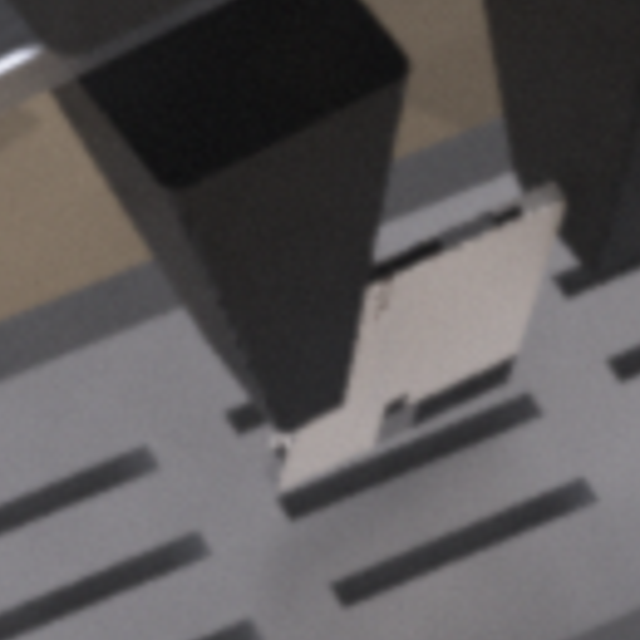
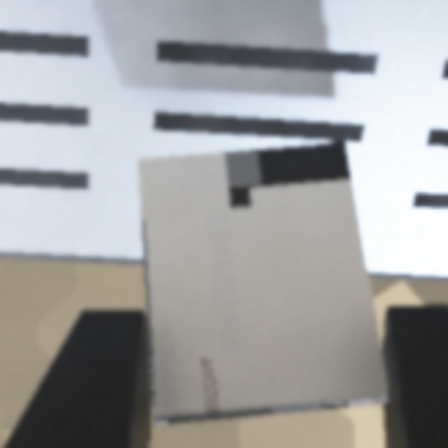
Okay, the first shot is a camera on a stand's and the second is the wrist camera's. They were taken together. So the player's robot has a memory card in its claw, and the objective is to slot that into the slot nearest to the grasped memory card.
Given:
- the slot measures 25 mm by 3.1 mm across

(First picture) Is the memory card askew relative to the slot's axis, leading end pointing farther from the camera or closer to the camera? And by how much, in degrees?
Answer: farther, 8°
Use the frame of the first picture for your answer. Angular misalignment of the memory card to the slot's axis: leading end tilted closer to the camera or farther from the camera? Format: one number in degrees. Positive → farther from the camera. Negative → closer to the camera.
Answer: 8
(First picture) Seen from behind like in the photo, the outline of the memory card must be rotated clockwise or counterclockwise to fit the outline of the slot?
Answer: clockwise
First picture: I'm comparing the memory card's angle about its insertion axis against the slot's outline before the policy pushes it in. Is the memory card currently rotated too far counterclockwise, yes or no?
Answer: Yes.
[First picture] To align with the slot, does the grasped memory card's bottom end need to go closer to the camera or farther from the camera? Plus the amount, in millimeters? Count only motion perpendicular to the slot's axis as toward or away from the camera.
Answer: farther, 0.6 mm
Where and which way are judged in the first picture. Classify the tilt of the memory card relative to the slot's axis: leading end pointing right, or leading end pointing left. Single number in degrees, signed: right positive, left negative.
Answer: -10
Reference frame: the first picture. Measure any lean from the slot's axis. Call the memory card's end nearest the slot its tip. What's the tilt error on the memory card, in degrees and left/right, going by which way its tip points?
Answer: 10° left
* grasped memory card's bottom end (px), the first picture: [386, 429]
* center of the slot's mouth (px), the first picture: [410, 456]
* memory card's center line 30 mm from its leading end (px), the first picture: [438, 255]
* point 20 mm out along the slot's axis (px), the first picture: [402, 317]
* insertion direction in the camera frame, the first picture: [0.00, 0.59, 0.81]
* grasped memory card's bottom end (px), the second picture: [242, 154]
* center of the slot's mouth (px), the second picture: [259, 127]
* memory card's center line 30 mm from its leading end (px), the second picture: [269, 393]
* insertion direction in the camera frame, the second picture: [0.00, -0.67, 0.74]
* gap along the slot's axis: 5.0 mm
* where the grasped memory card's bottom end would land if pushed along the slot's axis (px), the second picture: [241, 124]
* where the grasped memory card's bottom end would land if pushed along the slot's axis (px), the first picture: [388, 463]
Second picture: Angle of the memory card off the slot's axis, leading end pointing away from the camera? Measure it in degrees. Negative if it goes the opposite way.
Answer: -12
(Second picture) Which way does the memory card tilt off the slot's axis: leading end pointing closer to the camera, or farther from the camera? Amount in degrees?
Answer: closer, 12°
